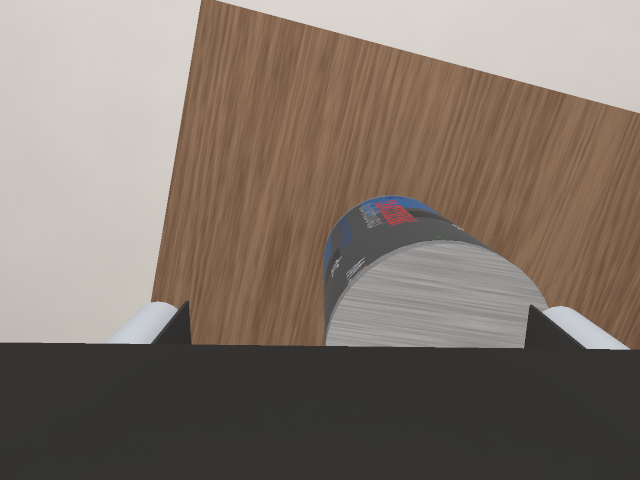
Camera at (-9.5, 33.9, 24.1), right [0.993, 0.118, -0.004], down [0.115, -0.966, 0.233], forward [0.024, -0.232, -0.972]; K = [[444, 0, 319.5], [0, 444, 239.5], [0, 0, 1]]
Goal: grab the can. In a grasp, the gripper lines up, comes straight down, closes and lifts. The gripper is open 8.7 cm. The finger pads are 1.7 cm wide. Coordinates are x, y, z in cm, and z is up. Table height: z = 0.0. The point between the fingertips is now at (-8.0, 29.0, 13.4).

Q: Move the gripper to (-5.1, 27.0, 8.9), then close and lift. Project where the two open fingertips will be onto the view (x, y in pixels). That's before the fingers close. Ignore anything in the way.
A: (302, 336) and (536, 339)

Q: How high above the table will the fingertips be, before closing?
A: 8.9 cm

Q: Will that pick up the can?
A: Yes.

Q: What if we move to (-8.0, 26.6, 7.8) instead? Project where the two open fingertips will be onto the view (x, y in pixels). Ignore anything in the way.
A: (228, 325) and (447, 328)

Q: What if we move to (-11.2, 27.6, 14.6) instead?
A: (42, 391) and (403, 395)
